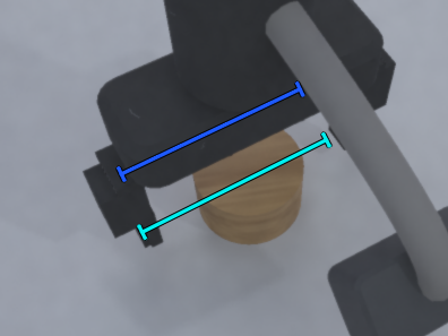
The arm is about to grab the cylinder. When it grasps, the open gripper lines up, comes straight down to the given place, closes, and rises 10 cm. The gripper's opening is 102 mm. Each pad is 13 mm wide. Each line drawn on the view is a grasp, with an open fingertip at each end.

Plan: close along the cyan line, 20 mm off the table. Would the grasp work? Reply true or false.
true
